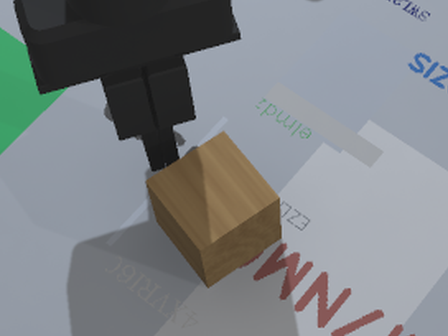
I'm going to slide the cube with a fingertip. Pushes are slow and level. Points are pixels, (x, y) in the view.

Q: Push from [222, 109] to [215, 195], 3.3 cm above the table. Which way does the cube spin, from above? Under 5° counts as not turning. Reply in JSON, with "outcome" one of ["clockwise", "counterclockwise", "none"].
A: {"outcome": "clockwise"}
